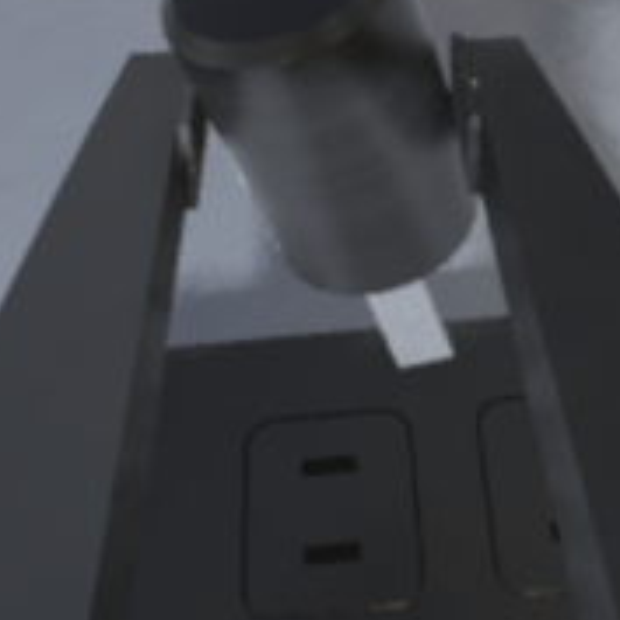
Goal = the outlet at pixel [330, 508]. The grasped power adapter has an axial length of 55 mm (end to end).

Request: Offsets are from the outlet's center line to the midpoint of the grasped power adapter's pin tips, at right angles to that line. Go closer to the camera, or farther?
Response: Closer.
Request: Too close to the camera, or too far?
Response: Too far.
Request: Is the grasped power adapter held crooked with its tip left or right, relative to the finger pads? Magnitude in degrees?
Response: right, 15°
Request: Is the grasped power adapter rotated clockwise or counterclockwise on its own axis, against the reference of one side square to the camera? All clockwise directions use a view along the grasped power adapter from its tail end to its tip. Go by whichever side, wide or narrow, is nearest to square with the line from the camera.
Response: clockwise
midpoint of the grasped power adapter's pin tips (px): (421, 312)
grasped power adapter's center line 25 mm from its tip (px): (365, 179)
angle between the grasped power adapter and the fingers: 73°
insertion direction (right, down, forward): [0.04, 0.71, 0.70]
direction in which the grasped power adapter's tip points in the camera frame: [0.24, 0.67, 0.70]
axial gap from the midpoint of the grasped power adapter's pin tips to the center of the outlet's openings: 34 mm
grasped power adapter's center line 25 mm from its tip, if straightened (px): (412, 169)
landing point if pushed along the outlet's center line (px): (432, 461)
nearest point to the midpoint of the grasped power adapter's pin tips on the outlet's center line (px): (303, 362)
